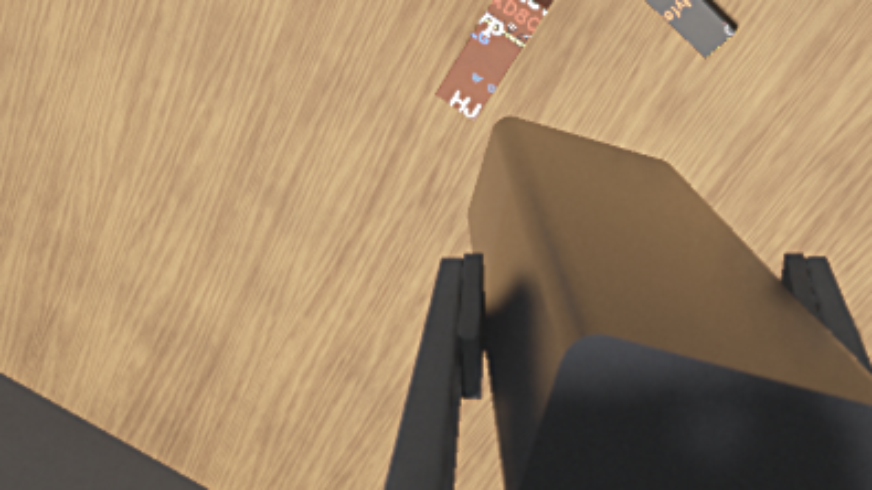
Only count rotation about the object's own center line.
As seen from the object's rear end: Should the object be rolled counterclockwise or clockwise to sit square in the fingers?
Counterclockwise
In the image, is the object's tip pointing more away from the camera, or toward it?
Away
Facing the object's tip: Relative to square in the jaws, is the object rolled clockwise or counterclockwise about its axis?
Counterclockwise
